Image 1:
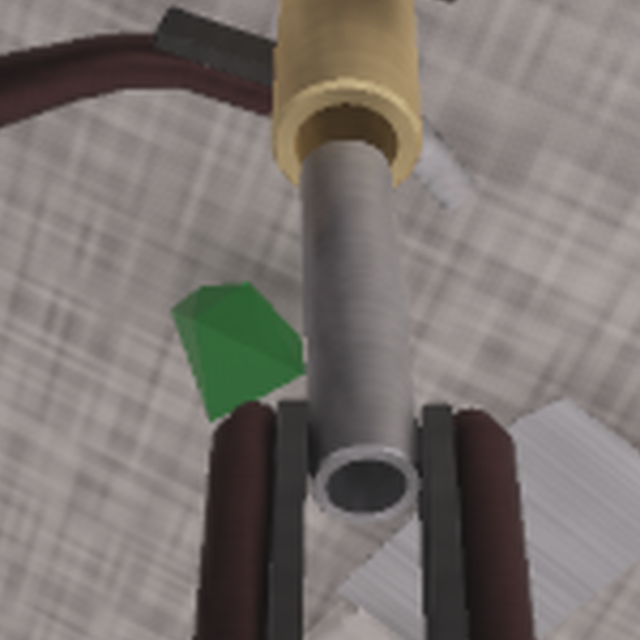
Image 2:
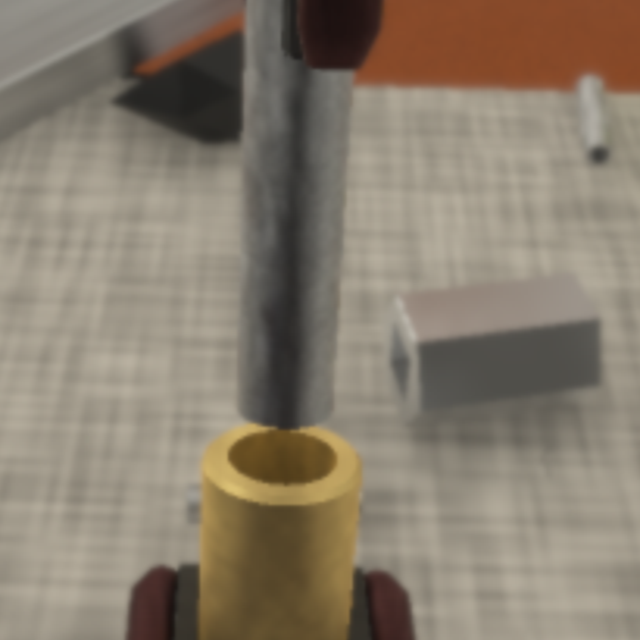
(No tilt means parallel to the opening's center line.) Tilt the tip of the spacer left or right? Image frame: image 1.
Right

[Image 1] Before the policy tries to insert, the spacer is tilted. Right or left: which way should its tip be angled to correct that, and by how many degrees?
Right, 2 degrees

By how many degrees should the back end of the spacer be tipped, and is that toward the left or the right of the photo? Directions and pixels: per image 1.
2°, toward the left.
